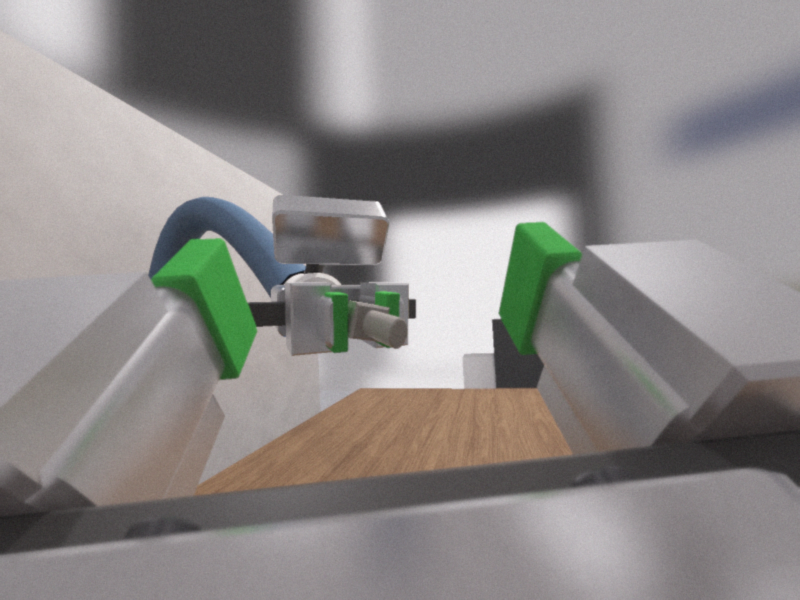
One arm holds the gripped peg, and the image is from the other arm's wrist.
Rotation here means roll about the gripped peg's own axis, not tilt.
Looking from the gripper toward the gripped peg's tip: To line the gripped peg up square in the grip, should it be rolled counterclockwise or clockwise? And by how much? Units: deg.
10.9° clockwise
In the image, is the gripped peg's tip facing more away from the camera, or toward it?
Toward
